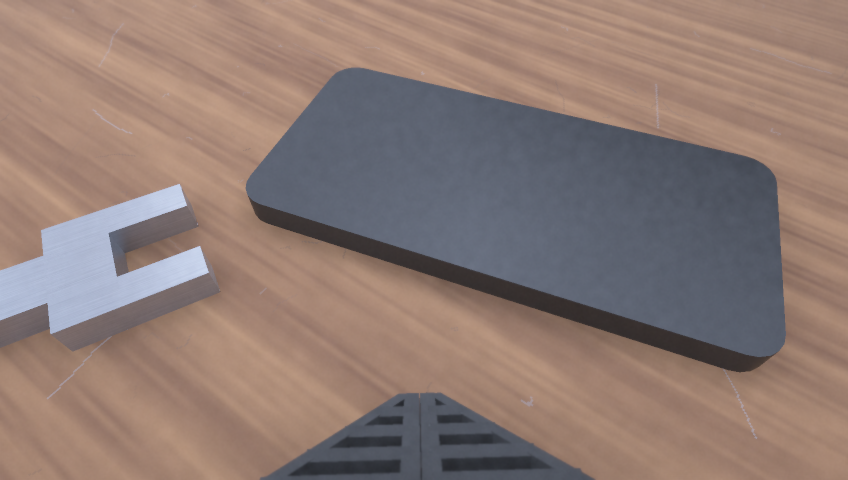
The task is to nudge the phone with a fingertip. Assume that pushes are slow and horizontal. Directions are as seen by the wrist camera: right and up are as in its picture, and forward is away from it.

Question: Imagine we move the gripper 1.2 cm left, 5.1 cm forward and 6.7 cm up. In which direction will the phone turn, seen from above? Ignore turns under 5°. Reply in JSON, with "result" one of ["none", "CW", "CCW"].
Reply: {"result": "CW"}
